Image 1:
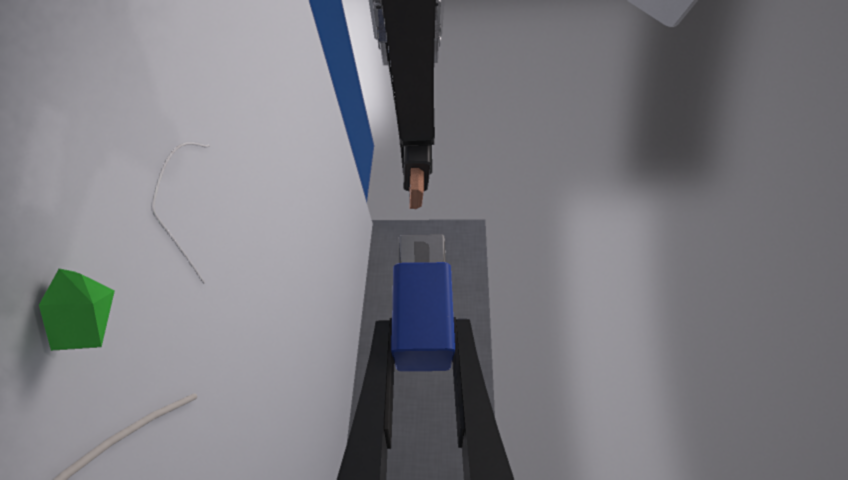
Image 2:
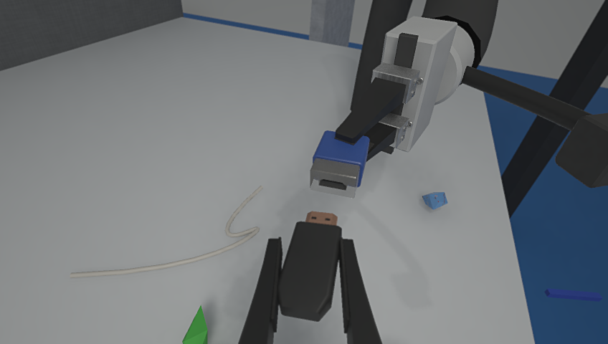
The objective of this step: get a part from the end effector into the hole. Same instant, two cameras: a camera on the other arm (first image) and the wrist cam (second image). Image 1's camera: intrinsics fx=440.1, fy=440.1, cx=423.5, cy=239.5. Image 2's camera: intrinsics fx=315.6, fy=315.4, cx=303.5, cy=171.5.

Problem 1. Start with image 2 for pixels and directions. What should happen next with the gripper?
Swing the part's back end 4° to the left, pivoting on its tip. Twist it 3° clockwise, as seen from its back end. Shift the part 1.6 mm nearer to the camera. Then slide it straight in.
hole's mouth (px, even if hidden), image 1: (421, 251)
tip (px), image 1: (416, 200)
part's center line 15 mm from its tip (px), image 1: (416, 164)
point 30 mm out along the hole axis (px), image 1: (420, 177)
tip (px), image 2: (322, 215)
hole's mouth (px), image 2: (332, 184)
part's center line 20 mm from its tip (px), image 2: (314, 250)
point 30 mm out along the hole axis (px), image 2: (317, 228)
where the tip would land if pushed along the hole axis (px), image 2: (332, 186)
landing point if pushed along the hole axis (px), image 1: (416, 251)

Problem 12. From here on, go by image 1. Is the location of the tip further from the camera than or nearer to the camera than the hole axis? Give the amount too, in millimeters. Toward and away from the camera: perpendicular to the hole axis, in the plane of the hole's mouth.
0.1 mm further

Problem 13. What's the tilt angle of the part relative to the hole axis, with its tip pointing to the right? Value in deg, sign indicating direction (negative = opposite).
-1
